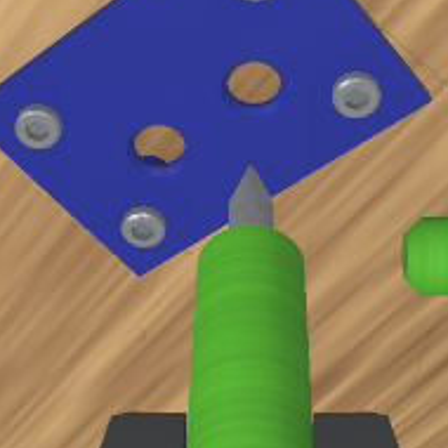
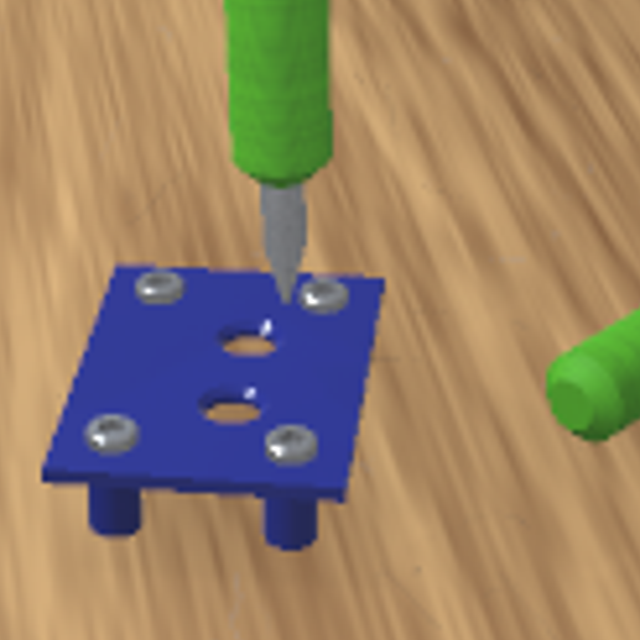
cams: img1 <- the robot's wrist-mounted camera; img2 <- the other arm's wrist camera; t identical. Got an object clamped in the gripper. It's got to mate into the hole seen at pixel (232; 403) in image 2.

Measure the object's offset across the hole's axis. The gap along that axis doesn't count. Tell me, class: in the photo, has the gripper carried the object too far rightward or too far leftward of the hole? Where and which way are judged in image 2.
It has carried it too far rightward.
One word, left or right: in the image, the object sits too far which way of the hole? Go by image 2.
right
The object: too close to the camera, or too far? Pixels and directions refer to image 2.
Too far
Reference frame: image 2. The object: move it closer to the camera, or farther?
Closer
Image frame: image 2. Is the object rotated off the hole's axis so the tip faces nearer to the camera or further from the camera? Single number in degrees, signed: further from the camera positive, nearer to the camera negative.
-1
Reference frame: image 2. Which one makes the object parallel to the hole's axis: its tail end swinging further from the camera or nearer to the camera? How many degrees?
Nearer, 1°
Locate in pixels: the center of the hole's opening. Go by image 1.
x=158, y=151
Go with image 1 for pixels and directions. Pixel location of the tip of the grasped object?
x=251, y=168
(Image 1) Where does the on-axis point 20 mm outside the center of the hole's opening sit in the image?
x=144, y=281
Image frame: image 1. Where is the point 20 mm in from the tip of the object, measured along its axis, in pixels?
x=250, y=305
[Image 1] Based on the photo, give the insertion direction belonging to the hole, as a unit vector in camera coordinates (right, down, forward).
[0.00, -0.61, 0.79]
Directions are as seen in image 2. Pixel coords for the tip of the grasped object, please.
x=286, y=302
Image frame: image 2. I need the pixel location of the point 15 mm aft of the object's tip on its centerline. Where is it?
x=281, y=156
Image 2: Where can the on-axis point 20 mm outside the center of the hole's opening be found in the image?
x=229, y=210
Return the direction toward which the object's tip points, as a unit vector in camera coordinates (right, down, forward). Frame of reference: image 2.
[0.06, 0.84, 0.54]
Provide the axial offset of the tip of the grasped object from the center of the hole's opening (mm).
6.0 mm
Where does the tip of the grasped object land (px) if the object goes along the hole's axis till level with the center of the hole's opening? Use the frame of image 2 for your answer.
x=286, y=358
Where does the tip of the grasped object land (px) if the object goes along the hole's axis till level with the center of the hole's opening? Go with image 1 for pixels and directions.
x=251, y=133
